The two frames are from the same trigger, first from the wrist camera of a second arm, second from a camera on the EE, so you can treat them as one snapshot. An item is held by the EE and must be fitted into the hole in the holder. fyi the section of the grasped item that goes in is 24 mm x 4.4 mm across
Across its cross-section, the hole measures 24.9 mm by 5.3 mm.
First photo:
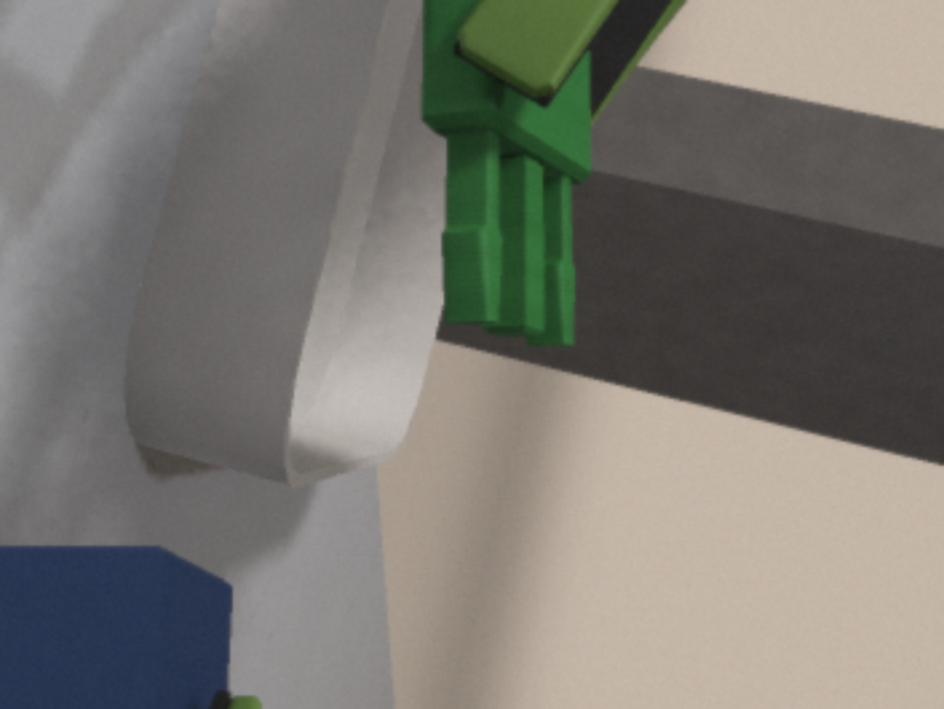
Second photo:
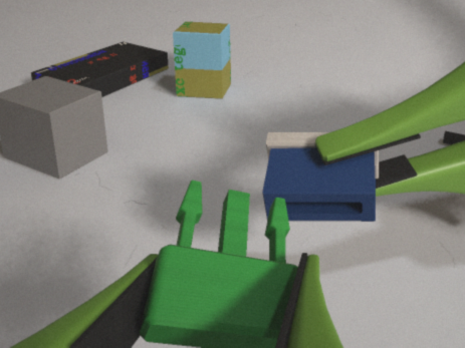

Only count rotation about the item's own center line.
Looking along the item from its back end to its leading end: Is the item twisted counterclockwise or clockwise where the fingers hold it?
clockwise

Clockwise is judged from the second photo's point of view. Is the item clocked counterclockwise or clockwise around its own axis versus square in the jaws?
clockwise

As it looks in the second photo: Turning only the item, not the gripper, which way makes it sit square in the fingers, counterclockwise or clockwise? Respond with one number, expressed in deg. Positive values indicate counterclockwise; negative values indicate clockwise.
25
